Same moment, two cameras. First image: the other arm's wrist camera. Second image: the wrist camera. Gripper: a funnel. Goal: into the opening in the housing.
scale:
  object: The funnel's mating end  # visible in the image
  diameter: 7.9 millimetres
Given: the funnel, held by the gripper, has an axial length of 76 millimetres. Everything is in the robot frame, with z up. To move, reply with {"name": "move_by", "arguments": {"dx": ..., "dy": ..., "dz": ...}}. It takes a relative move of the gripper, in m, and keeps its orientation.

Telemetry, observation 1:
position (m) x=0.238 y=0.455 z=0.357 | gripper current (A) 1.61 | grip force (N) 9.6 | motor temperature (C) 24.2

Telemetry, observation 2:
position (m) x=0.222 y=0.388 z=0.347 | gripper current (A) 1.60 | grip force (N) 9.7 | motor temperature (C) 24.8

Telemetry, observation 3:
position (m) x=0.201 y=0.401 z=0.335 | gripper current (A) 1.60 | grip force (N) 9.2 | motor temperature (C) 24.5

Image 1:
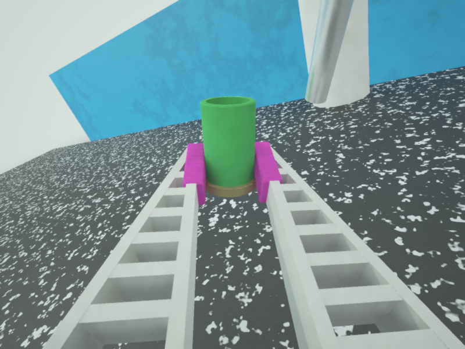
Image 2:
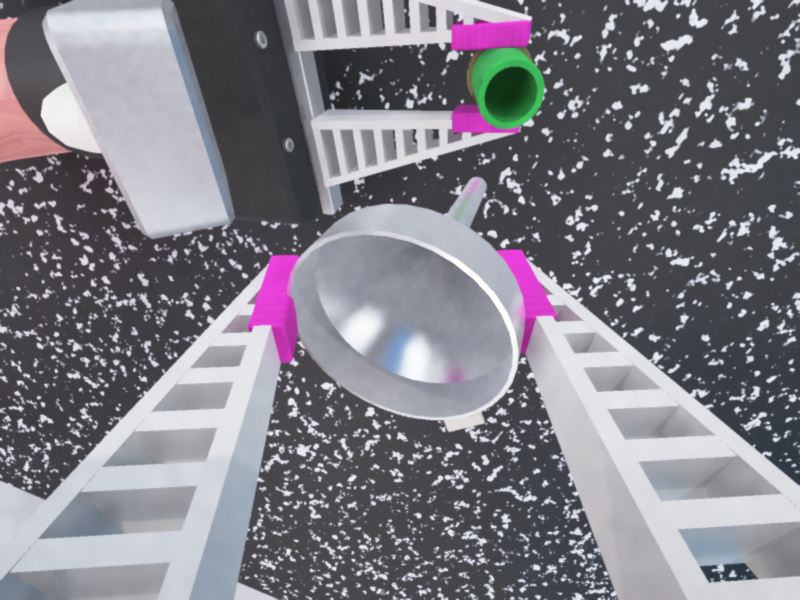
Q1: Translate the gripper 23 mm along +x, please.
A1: {"name": "move_by", "arguments": {"dx": 0.023, "dy": 0.000, "dz": 0.000}}

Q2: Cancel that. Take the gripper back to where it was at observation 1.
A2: {"name": "move_by", "arguments": {"dx": 0.037, "dy": 0.054, "dz": 0.022}}
